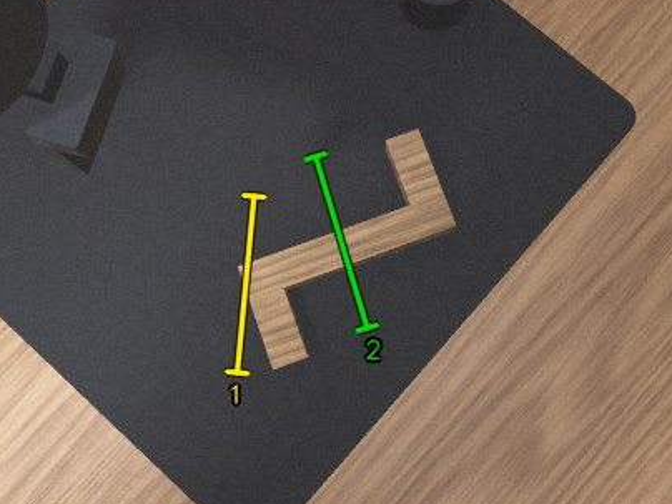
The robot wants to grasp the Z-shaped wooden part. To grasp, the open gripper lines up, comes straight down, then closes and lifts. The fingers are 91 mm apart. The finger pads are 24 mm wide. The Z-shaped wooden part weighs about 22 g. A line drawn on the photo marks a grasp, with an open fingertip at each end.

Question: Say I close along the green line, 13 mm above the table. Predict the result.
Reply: The fingers miss it, and close on air.
